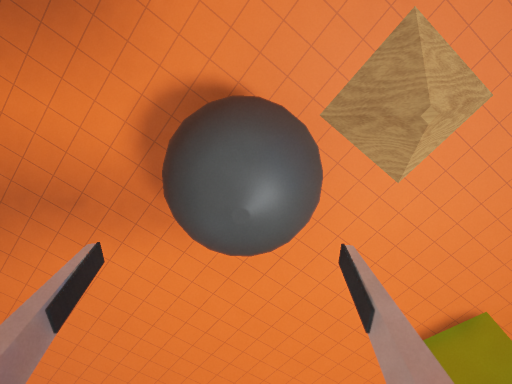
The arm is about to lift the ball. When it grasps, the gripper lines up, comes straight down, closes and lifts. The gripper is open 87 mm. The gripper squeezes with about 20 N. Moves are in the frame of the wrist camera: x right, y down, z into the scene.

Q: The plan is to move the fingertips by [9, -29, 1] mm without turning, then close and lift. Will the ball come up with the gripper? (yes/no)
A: yes

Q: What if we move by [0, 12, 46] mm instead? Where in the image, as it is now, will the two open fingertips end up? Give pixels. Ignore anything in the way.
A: [146, 257] and [315, 258]

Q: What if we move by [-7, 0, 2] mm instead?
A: [85, 251] and [319, 252]
